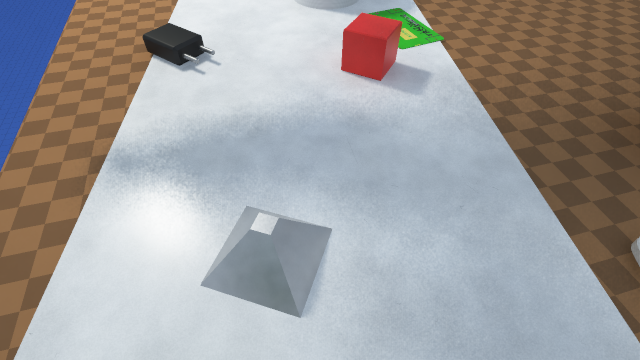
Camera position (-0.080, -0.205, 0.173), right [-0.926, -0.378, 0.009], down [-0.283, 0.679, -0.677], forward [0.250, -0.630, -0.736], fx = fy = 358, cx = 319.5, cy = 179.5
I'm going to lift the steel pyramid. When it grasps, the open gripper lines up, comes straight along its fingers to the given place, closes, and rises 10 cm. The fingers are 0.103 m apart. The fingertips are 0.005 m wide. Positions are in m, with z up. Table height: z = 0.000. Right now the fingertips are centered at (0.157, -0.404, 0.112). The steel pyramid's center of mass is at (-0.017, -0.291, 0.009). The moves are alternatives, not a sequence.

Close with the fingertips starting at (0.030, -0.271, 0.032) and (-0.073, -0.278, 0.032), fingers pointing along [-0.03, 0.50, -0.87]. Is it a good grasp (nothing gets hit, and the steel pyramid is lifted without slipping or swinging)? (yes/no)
no

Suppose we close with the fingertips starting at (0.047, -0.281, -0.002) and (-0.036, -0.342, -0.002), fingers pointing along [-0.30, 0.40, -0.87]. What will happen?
A finger hits the table on the way in.
